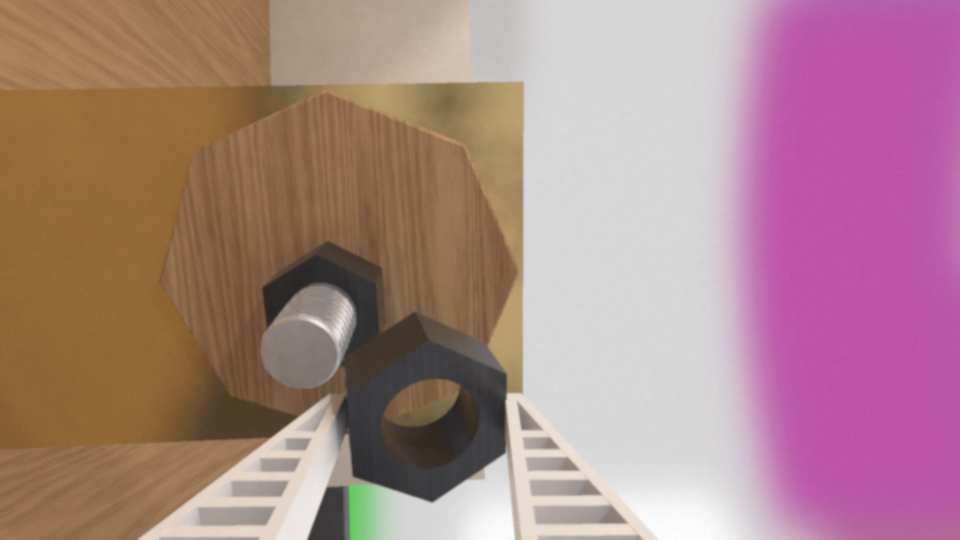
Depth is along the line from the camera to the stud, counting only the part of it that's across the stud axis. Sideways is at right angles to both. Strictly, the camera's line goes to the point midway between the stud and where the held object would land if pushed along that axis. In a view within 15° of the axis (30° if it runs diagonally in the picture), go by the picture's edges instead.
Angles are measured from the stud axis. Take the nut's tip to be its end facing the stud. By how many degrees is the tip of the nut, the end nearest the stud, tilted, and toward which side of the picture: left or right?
11° to the left

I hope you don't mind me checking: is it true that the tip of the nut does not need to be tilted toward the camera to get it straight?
No

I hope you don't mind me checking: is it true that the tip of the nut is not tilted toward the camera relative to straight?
Yes

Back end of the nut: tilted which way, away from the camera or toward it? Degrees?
Toward the camera, 4°

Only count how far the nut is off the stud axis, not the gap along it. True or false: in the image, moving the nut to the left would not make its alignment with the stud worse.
True

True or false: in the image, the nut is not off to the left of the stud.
True
